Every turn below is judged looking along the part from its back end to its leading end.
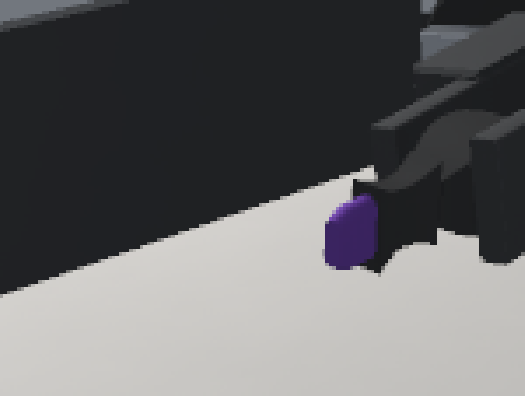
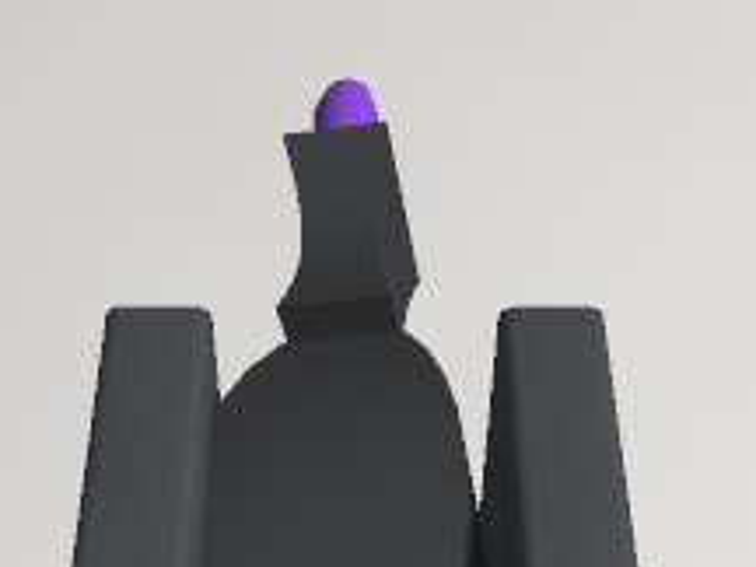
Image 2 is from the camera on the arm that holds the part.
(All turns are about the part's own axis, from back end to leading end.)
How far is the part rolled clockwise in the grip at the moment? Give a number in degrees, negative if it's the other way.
-10
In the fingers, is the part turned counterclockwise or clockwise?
counterclockwise
